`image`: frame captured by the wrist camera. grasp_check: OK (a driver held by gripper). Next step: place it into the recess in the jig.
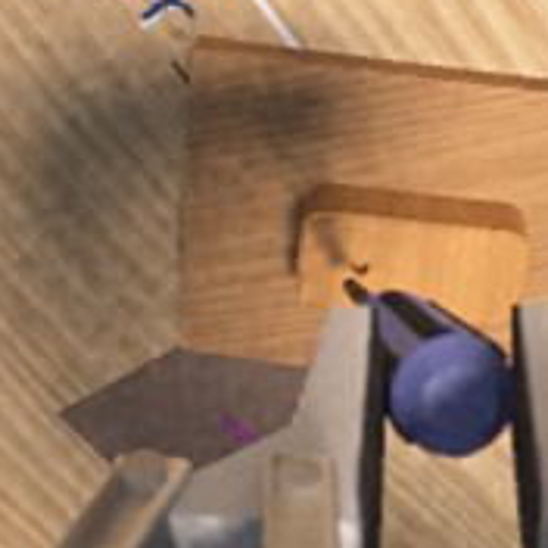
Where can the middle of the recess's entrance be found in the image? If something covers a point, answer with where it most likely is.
x=359, y=268
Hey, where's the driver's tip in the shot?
x=350, y=285
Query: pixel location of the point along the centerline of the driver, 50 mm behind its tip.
x=372, y=309
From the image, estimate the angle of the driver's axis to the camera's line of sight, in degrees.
7.4 degrees
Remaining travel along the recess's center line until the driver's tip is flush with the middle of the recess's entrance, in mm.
14.3 mm
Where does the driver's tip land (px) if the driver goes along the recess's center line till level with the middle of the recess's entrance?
x=354, y=254
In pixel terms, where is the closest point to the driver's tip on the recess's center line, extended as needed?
x=356, y=299
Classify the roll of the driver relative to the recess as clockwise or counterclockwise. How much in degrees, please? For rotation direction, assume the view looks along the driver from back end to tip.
Can't tell exactly from this view: somewhere between 32.0 degrees clockwise and 21.0 degrees counterclockwise. A closer look or another angle would help.
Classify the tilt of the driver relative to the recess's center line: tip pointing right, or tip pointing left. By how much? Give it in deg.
left, 5.7 degrees
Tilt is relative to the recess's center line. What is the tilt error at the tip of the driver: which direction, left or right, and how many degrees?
Left, 5.7°
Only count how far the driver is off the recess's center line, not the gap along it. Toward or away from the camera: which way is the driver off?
Toward the camera
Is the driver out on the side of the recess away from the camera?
No
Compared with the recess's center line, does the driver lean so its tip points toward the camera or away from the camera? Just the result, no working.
away
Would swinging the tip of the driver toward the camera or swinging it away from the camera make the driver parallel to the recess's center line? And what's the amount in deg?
toward, 29.3 degrees
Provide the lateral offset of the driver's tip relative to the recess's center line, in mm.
4.5 mm
